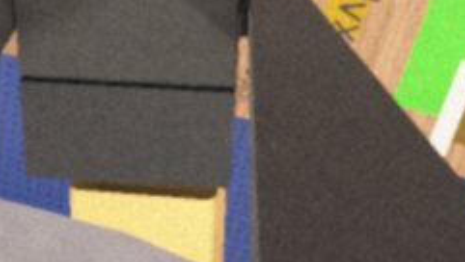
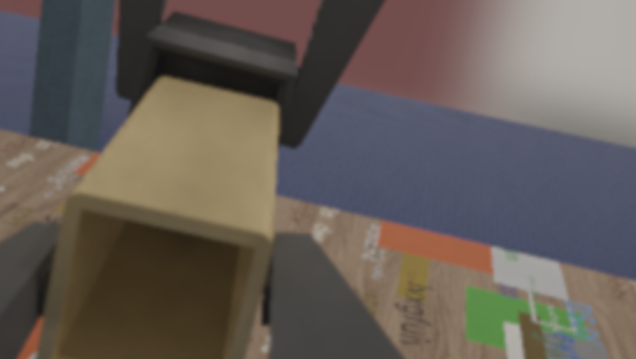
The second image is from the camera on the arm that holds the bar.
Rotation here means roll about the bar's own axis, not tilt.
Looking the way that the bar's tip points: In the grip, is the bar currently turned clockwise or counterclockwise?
clockwise

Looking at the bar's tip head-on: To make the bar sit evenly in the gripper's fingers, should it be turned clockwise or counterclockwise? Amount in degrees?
clockwise, 11°

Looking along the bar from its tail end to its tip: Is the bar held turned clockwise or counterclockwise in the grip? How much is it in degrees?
clockwise, 11°

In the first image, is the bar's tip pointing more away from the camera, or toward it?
toward

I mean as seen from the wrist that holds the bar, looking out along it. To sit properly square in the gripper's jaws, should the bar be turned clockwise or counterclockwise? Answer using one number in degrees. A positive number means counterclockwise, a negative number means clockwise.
11
